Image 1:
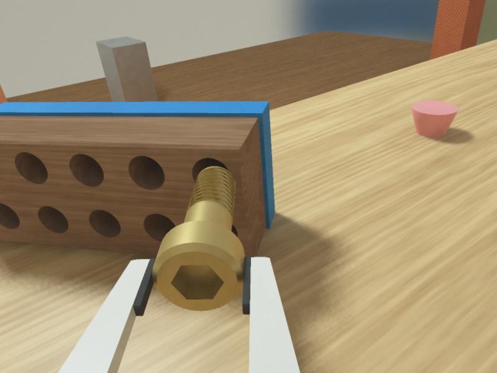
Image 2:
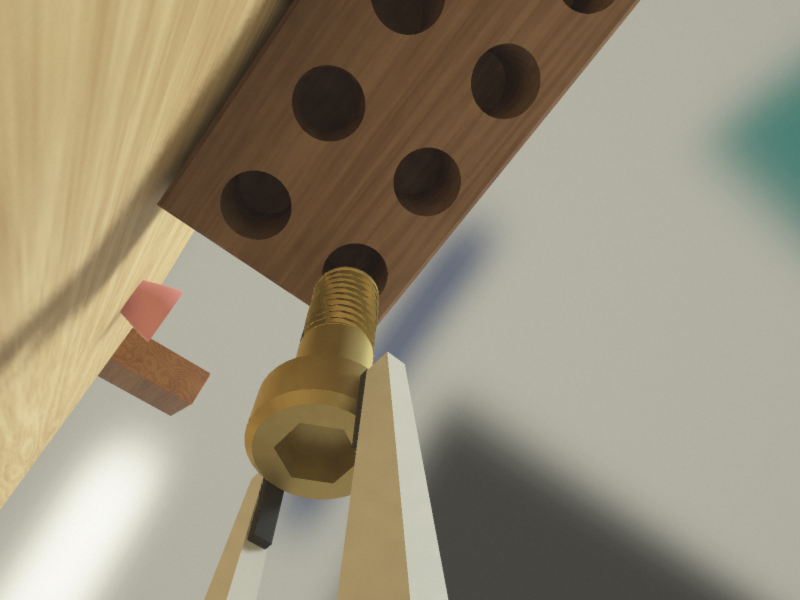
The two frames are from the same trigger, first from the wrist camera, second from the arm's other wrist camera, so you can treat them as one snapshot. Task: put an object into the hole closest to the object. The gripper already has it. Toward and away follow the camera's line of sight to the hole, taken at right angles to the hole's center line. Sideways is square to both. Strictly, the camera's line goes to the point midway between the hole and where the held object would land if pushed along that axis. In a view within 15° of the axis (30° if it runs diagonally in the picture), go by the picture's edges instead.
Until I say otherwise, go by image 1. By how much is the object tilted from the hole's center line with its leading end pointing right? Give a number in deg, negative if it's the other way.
-10

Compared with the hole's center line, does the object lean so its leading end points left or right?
left

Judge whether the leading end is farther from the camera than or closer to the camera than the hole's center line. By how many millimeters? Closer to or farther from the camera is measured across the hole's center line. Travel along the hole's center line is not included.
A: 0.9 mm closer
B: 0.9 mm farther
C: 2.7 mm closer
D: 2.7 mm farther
C

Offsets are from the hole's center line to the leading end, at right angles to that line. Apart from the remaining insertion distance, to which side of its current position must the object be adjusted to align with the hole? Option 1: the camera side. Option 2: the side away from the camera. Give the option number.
2

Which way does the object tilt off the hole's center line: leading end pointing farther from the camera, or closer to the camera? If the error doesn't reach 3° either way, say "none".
farther

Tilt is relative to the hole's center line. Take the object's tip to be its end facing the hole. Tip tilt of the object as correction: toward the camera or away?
As correction, the tip should be tilted 7° toward the camera.

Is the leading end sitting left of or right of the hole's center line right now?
right

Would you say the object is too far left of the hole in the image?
No
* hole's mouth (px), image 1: (211, 176)
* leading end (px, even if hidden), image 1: (215, 183)
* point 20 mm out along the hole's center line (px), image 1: (197, 197)
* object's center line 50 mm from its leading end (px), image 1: (203, 249)
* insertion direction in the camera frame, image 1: [0.22, -0.51, 0.83]
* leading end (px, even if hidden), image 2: (347, 294)
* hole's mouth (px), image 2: (355, 275)
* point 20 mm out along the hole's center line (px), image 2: (357, 296)
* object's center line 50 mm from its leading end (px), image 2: (327, 400)
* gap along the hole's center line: 6.9 mm
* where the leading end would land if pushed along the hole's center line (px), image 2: (346, 286)
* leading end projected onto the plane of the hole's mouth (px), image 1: (220, 176)

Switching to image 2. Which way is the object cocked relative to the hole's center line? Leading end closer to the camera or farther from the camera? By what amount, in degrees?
closer, 9°

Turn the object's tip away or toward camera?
away
